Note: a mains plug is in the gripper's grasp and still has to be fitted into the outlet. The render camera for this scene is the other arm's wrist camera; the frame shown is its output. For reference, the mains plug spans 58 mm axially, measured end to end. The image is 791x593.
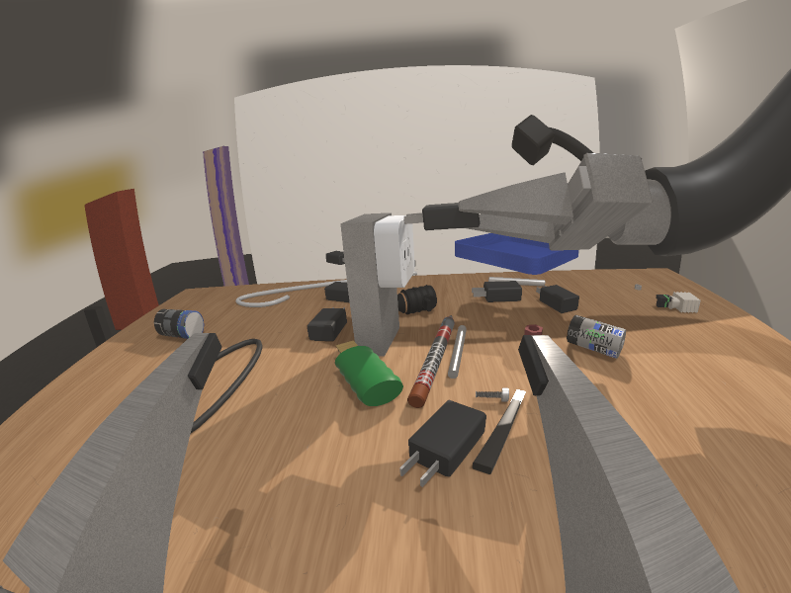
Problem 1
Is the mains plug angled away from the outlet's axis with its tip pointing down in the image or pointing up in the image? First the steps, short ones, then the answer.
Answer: Tip at (405,219)
50 mm back along its center line: (468,214)
If it were straight, that would be at (468,218)
The difference has a component of 4.0 px up in the image
At about 1.28 px/mm, that's 4.0 / 1.28 = 3.1 mm
Its tail end leans asin(3.1 / 50) = 4° that way, so its tip points down in the image
So: down
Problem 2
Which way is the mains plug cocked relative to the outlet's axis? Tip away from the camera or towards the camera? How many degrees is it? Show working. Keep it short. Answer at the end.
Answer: If it were straight, the mains plug would be seen about 77° from end-on
It's seen about 80° from end-on
Its tail end leans 80 - 77 = 3° away from the camera, so its tip points towards the camera
So: towards, 3 degrees
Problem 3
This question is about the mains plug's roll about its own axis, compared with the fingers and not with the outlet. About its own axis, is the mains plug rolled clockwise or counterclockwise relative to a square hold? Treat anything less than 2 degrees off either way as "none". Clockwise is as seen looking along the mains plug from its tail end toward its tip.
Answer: counterclockwise
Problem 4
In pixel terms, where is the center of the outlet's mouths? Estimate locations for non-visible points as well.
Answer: (406,253)
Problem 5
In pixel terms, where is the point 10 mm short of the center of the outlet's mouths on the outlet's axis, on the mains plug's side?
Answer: (418,253)
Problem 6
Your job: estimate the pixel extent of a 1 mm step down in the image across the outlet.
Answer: 1.2
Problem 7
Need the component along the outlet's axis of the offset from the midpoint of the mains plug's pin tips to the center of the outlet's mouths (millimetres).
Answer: 0.7 mm
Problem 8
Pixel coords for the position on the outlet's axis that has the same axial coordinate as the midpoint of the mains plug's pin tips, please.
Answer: (407,253)
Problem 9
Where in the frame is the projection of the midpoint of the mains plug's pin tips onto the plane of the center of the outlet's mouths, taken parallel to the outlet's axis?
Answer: (404,219)
